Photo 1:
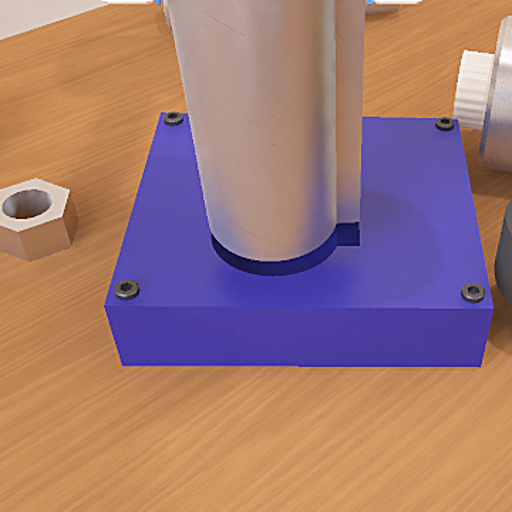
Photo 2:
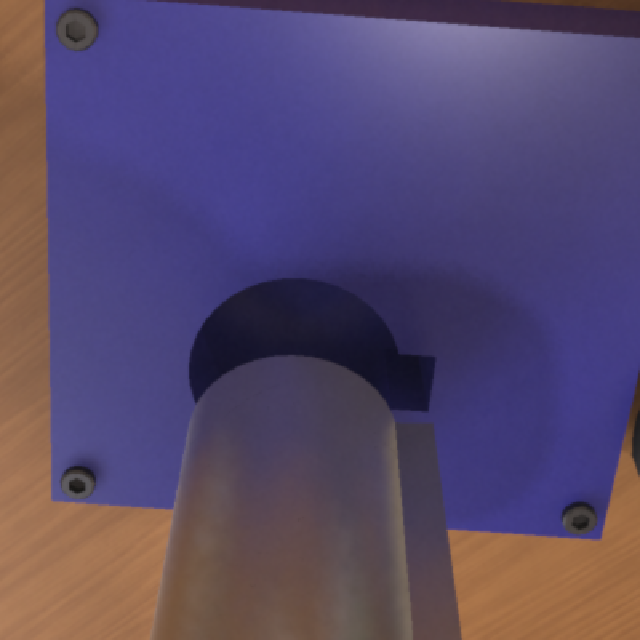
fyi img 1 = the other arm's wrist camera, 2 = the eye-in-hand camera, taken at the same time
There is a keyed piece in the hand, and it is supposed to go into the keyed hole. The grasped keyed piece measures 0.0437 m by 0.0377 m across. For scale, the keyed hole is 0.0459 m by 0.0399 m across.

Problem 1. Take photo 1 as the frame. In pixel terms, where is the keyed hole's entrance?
[276, 232]

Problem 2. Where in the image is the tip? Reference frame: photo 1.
[273, 217]

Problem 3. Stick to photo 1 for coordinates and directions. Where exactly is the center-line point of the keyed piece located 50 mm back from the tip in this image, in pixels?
[259, 66]

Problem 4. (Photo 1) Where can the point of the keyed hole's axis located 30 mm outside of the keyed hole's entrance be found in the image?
[270, 150]

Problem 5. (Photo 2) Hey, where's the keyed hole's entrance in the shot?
[294, 374]

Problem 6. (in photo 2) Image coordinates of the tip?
[292, 438]

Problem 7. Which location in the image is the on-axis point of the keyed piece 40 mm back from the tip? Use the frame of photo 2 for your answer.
[284, 607]

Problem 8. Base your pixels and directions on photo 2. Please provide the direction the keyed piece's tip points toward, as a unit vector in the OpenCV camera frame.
[0.03, -0.48, 0.88]

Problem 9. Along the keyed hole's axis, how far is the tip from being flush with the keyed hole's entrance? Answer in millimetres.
11.4 mm

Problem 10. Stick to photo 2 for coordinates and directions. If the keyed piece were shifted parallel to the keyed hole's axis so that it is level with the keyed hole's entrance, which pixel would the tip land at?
[293, 405]

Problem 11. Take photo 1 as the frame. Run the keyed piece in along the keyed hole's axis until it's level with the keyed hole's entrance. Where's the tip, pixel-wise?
[275, 246]

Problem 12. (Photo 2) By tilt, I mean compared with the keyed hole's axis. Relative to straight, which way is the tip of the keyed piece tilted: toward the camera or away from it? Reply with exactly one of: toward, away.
toward

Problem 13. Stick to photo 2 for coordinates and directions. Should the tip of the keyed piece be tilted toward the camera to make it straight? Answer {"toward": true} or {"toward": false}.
{"toward": false}

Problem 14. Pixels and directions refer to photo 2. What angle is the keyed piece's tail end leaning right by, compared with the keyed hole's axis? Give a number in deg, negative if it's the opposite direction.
-0.8

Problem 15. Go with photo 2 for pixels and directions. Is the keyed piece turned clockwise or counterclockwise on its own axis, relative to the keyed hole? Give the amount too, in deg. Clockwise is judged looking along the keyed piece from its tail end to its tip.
counterclockwise, 4.2°

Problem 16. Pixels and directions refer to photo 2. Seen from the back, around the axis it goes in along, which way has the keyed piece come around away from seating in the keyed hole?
Counterclockwise

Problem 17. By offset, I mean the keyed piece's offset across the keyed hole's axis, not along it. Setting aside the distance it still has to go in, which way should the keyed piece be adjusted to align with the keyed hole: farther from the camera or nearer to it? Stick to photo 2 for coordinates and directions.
Nearer

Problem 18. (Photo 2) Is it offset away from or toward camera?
Away
